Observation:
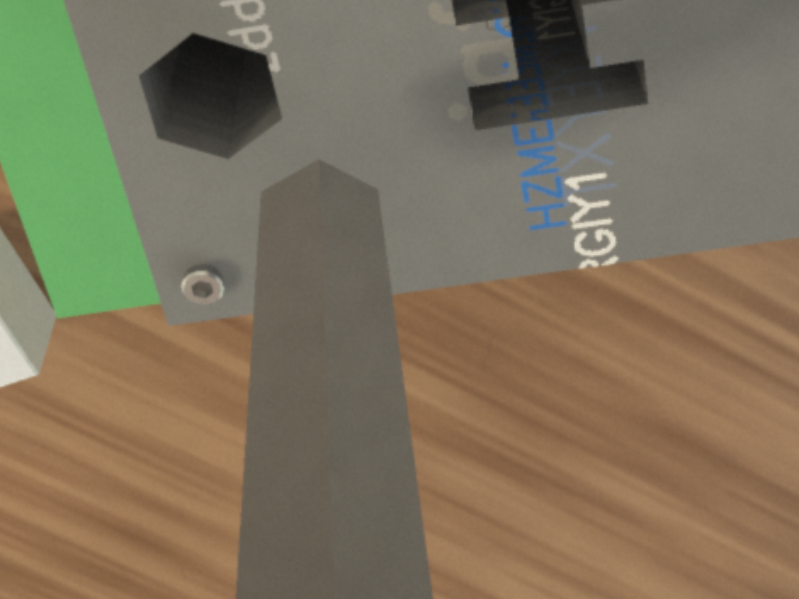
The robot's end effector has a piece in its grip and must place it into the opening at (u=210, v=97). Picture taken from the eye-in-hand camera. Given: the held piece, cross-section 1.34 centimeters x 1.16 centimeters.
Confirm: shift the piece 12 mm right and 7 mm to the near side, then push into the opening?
No. That move goes the wrong way. Swing the piece's tail end 11.5° to the far side, pivoting on its tip. Twist it 10.4° counterclockwise, as seen from its tail end. Shift the piece 12 mm left and 7 mm to the near side. Then slide it straight in.
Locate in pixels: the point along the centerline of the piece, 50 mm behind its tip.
(331, 550)
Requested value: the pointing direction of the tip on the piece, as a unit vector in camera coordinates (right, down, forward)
[-0.01, -0.27, 0.96]
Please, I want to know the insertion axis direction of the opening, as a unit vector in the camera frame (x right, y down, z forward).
[0.04, -0.46, 0.89]
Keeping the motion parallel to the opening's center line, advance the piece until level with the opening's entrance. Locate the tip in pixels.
(322, 166)
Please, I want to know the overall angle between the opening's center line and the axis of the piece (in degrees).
11.6°
